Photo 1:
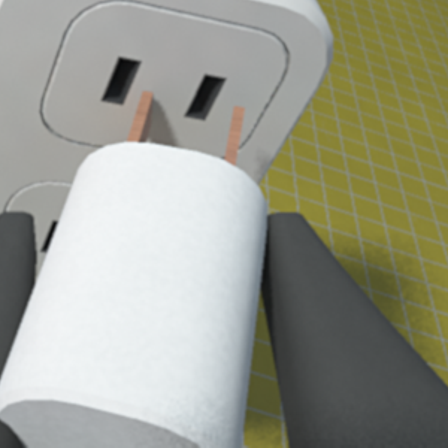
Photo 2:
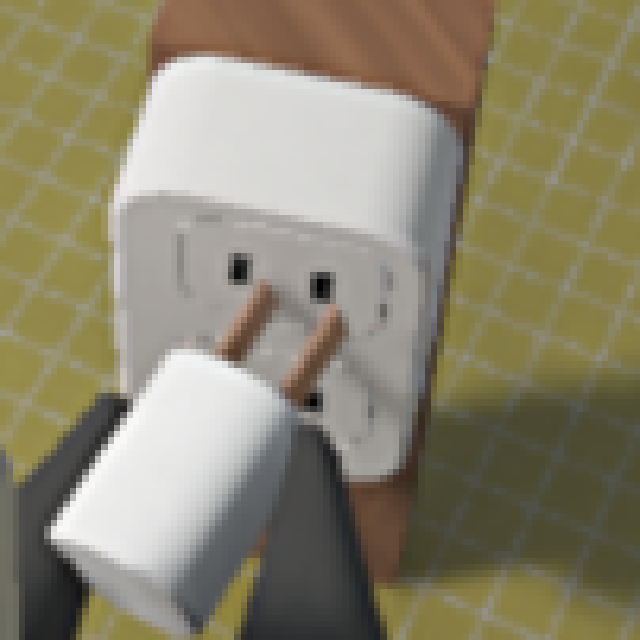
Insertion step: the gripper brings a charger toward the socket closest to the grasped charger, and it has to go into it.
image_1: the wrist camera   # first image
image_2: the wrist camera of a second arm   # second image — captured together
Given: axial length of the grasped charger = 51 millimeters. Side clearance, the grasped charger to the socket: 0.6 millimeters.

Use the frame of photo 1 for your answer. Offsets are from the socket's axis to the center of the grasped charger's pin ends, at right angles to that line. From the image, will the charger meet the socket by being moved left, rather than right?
Yes
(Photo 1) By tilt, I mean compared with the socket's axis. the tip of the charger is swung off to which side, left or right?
right
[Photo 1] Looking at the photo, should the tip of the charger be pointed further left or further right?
It should be pointed further left.
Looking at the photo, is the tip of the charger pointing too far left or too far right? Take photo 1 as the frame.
It's pointing too far right.
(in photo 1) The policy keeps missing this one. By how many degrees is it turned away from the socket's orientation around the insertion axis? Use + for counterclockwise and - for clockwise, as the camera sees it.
17°
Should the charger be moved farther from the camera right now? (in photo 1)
No
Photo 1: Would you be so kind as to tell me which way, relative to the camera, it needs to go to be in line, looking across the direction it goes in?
Toward the camera
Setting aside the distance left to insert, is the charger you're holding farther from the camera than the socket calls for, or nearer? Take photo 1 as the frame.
Farther
